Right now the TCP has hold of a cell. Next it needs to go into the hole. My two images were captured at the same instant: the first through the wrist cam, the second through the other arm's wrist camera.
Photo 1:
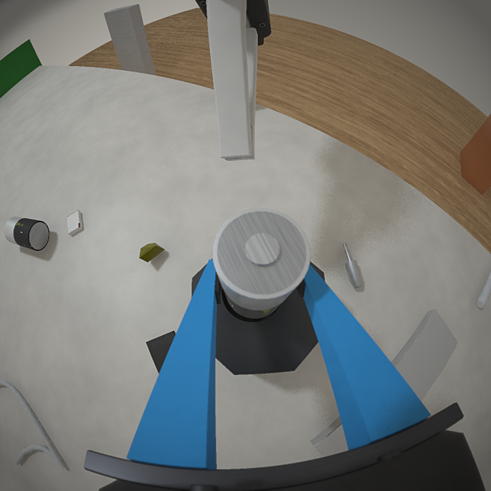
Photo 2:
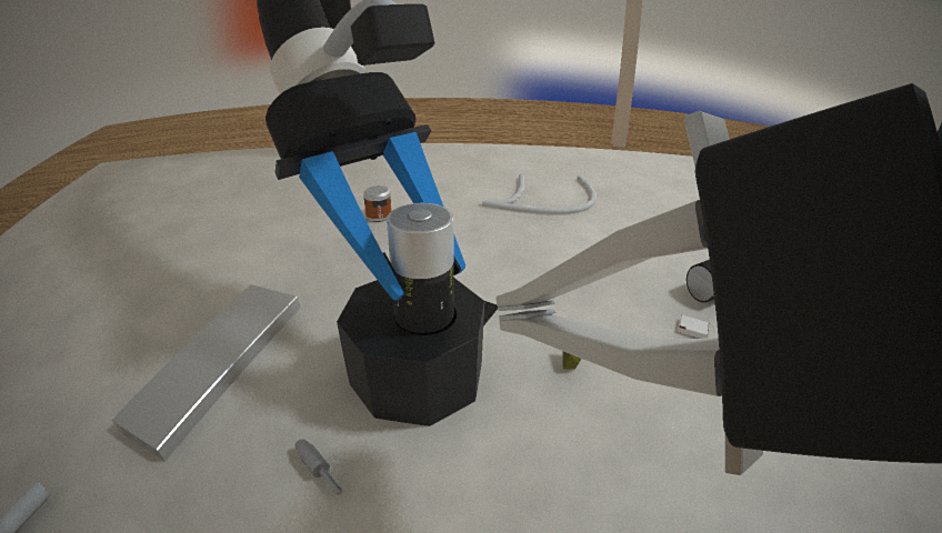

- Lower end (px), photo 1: (254, 289)
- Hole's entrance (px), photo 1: (252, 291)
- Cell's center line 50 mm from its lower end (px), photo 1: (260, 260)
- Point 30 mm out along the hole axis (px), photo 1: (254, 277)
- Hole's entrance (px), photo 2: (425, 314)
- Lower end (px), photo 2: (424, 314)
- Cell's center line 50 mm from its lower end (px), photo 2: (420, 236)
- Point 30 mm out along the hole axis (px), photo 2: (423, 270)
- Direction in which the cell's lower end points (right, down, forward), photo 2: [-0.02, 0.84, 0.54]
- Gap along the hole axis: 1.2 mm
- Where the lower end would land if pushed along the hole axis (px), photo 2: (424, 315)
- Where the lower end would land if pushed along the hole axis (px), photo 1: (254, 290)
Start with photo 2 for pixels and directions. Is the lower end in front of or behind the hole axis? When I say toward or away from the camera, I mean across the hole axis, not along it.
In front
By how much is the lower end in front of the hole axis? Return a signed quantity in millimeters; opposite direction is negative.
+1.2
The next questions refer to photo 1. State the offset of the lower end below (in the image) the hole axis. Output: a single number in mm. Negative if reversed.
-0.7
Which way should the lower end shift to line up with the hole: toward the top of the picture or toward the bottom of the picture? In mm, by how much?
Down, 0.7 mm
